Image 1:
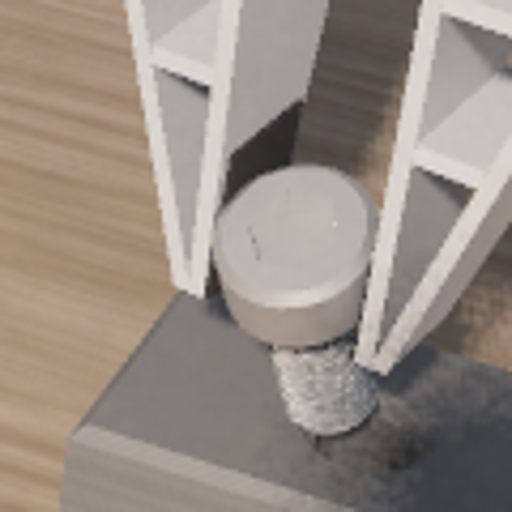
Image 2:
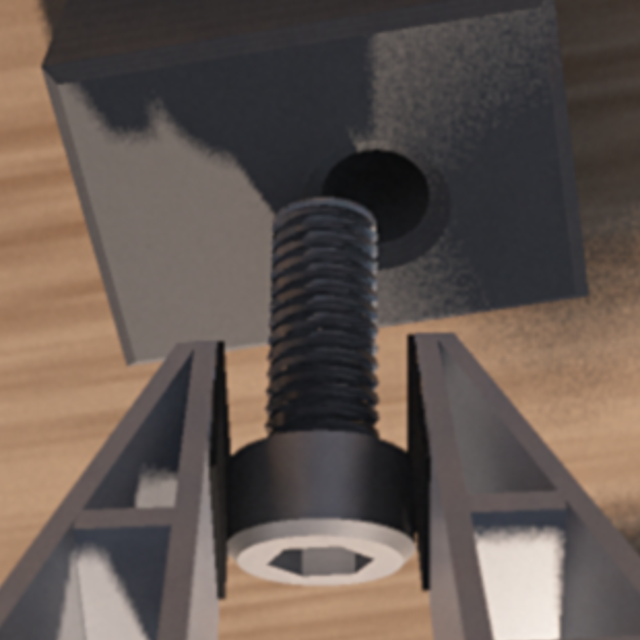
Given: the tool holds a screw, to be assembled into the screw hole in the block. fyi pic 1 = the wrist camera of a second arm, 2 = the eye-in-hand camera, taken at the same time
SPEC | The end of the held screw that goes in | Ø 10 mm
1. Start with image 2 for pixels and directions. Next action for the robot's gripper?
Swing the screw's tail end 30° toward the viewer, pivoting on its tip. Move the screw 5 mm to the right. Then push it straight in.
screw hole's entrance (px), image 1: (369, 430)
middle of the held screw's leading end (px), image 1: (331, 394)
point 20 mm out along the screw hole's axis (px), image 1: (405, 266)
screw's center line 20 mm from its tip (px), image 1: (308, 294)
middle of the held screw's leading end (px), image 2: (324, 221)
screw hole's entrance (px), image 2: (376, 206)
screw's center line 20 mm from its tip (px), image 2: (322, 426)
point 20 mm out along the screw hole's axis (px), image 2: (384, 330)
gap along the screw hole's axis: 2 mm
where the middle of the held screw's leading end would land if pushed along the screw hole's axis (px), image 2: (324, 208)
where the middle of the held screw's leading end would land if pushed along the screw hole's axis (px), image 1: (327, 413)
